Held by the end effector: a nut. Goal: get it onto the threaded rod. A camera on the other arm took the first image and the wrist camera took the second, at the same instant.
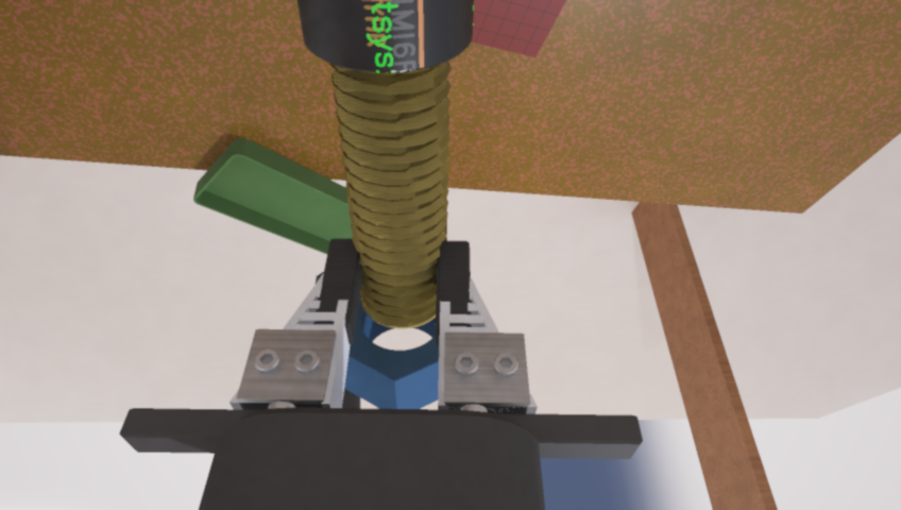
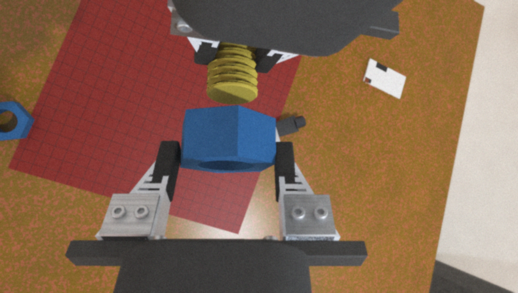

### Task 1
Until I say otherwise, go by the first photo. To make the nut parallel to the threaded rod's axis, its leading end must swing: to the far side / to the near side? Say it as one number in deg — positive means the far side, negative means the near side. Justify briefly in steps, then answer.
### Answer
Leading end at (401, 316)
20 mm back along its center line: (403, 356)
If it were straight, that would be at (403, 356)
The difference has a component of 0.5 px to the far side
At about 2.54 px/mm, that's 0.5 / 2.54 = 0.2 mm
Its back end leans asin(0.2 / 20) = 1° that way, so its leading end points to the near side
=> 1
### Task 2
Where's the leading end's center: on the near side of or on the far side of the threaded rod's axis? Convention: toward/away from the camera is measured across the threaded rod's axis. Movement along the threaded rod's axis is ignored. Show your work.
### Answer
The first photo: leading end at (401, 316), threaded rod at (404, 298)
The second photo: leading end at (227, 121), threaded rod at (232, 95)
Let g be the gap along the axis, d the offset away from the first photo's camera, and s the offset to the right in the first photo
s ≈ -1.1 mm
In the first photo it looks 5.6 mm out along the axis: 0.67 g - 0.74 d = 5.6
In the second photo it looks 11.6 mm out along the axis: 0.92 g + 0.37 d + 0.12 s = 11.6
Solving: g = 11.6 mm, d = 2.9 mm
=> far side
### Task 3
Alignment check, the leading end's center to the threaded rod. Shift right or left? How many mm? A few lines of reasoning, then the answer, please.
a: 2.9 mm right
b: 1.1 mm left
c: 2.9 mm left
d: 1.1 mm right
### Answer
Leading end at (401, 316), threaded rod at (404, 298)
Gap along the axis ≈ 11.6 mm
Pushed straight on, it lands at (399, 290)
Its miss has a component of 4.0 px left
Scale that way ≈ 3.56 px/mm
Offset = 4.0 / 3.56 = 1.1 mm
=> d
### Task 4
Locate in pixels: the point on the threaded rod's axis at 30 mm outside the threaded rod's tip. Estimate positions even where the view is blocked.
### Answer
(407, 361)
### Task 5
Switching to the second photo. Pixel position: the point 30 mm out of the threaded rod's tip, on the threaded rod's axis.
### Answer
(231, 160)
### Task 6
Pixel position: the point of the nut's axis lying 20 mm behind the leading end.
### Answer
(226, 164)
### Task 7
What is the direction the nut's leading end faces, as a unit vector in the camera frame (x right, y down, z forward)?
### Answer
[0.00, -0.97, 0.23]
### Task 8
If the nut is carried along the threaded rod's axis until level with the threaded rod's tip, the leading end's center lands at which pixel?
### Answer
(227, 97)
